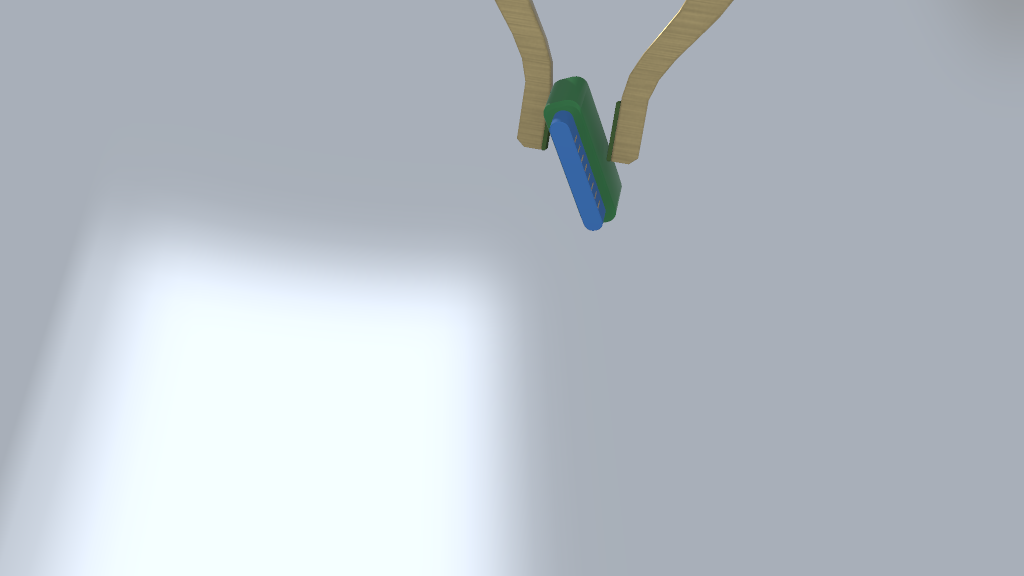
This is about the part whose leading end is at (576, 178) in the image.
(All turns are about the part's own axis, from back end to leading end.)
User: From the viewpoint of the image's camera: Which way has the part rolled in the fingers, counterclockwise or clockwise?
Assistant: counterclockwise

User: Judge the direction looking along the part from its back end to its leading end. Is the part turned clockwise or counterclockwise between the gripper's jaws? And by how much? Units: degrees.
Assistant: clockwise, 24 degrees
